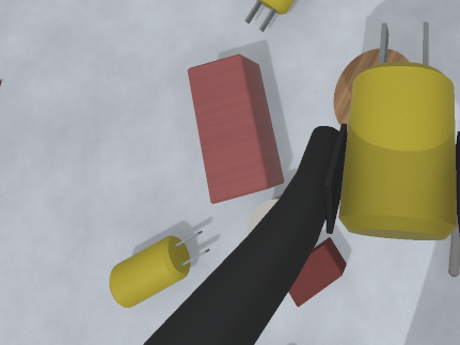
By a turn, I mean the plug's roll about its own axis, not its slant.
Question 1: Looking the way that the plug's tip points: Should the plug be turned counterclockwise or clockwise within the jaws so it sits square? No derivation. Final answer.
clockwise
